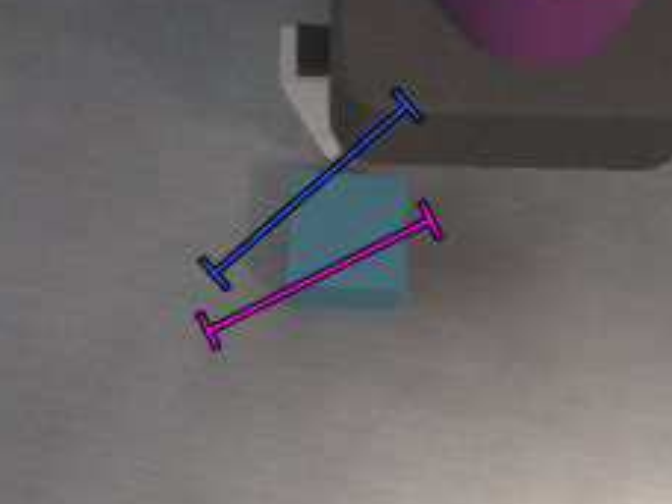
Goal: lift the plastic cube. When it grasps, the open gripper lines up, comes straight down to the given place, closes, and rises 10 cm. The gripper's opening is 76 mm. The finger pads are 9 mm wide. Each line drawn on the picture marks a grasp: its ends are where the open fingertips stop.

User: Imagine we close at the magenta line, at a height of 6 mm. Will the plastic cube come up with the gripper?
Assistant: Yes.
